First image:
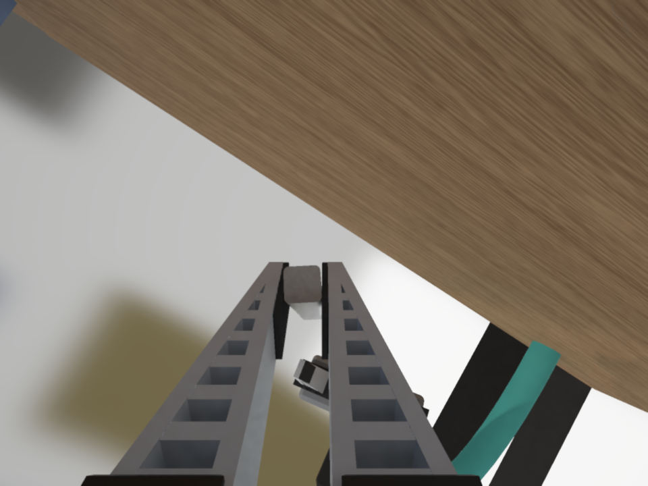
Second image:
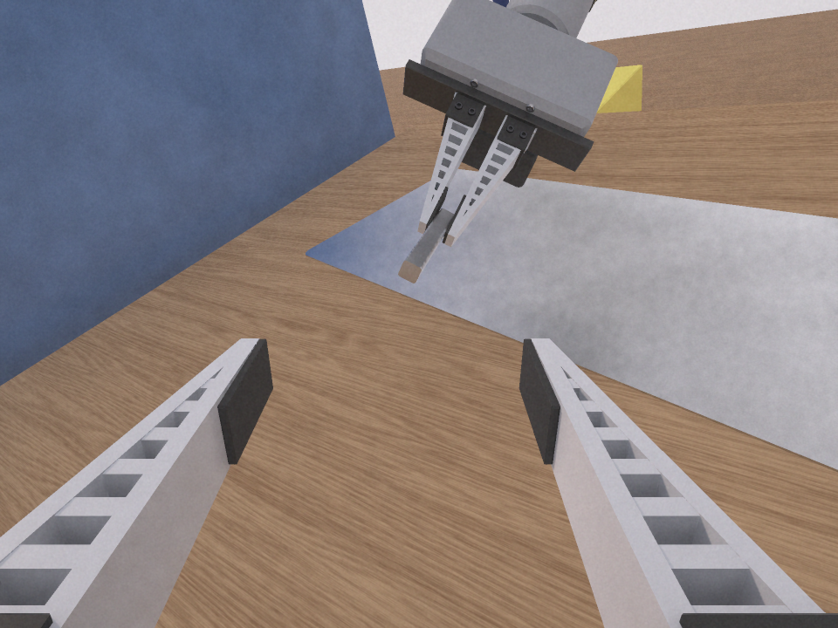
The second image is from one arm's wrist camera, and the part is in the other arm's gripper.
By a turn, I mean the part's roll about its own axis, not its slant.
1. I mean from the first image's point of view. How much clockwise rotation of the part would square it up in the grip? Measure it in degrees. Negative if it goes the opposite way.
3

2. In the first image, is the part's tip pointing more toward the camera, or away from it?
Away

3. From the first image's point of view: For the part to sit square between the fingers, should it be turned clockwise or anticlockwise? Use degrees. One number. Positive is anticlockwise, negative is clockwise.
-3
